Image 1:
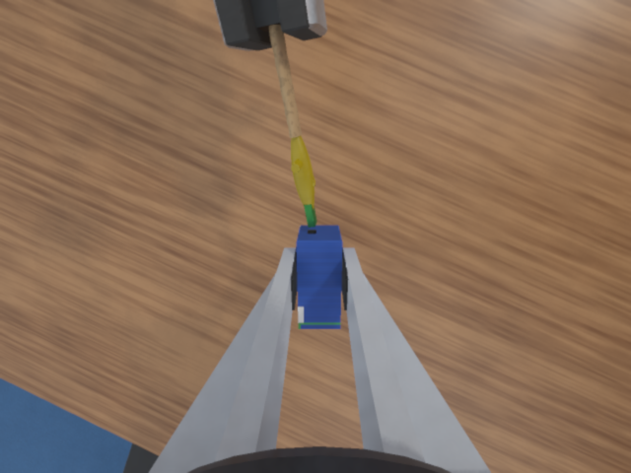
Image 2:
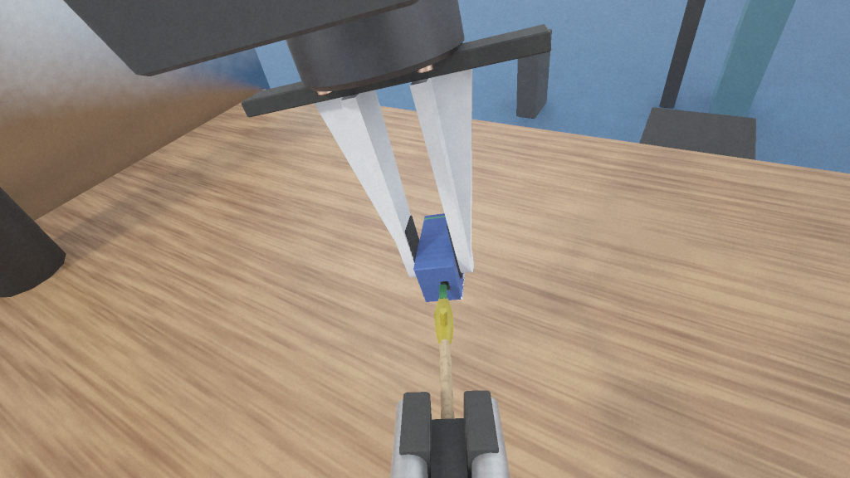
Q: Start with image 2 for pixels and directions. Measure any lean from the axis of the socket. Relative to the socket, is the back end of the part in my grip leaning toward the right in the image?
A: Yes
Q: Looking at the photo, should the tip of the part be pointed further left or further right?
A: It should be pointed further right.
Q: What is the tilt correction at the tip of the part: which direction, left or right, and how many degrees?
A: Right, 6°
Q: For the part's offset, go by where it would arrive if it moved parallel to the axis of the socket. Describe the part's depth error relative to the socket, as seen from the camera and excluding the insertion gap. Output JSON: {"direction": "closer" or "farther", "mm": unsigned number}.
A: {"direction": "closer", "mm": 1.8}
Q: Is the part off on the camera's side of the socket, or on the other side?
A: the camera's side
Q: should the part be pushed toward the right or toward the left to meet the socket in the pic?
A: toward the right
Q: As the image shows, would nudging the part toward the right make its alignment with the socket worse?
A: No
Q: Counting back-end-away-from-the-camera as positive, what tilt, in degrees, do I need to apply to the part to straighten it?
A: 12 degrees
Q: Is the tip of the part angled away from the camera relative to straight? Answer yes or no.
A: yes
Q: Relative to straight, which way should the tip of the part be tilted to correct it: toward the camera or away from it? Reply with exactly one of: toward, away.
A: toward
